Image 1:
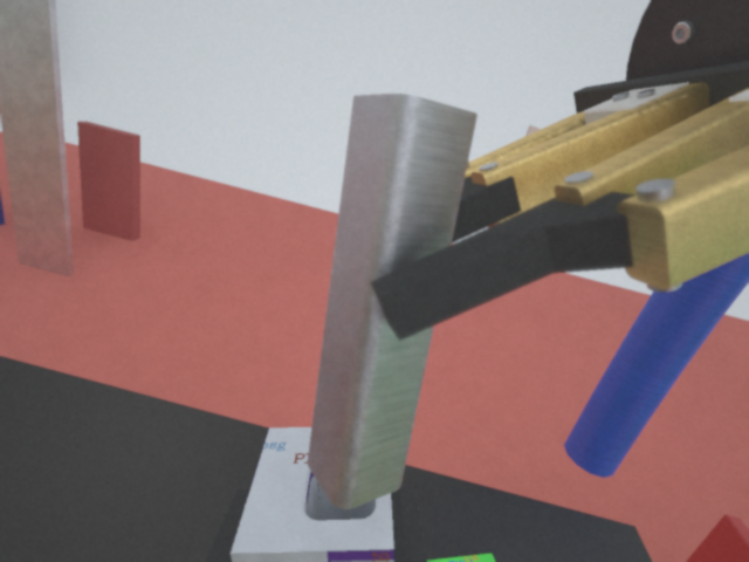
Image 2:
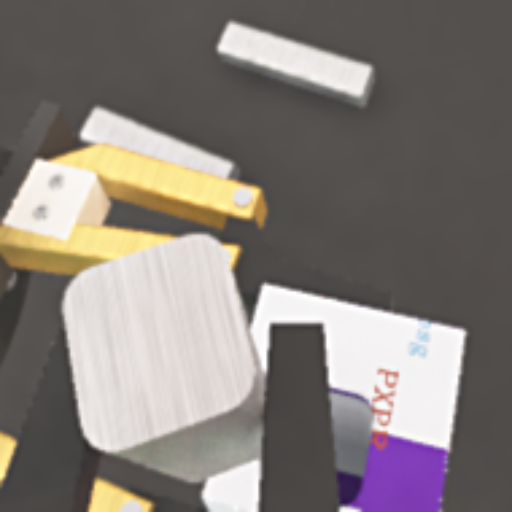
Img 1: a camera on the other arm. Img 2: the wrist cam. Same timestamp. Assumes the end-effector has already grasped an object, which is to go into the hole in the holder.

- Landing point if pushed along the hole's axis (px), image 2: (234, 446)

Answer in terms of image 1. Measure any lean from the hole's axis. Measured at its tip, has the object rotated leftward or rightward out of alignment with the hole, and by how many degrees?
Leftward, 10°
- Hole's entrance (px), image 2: (317, 439)
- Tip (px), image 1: (354, 471)
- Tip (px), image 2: (219, 411)
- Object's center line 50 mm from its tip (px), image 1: (387, 267)

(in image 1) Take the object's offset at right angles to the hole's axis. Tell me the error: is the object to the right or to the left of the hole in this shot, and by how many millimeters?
To the right, 3.4 millimeters

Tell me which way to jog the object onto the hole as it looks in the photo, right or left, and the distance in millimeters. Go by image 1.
Left, 3.4 millimeters

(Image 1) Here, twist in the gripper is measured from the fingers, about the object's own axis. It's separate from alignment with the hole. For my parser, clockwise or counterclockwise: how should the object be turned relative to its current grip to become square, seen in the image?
clockwise
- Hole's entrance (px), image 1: (341, 486)

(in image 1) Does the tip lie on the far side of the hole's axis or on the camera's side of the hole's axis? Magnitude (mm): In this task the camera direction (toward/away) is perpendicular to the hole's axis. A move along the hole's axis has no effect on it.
Camera's side, 15.7 mm

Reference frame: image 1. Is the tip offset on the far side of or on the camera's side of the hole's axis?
Camera's side

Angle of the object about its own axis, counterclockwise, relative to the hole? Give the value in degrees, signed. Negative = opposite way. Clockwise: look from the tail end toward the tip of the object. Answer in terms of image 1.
32
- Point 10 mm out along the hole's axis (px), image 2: (314, 424)
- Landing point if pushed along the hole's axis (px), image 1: (356, 537)
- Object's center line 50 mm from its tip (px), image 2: (188, 374)

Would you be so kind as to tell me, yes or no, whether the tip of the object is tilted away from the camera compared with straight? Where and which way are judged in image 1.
No
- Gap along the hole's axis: 22.5 mm

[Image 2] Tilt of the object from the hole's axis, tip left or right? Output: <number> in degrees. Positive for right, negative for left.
-4

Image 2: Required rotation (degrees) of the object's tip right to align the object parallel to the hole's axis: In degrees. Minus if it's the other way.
4
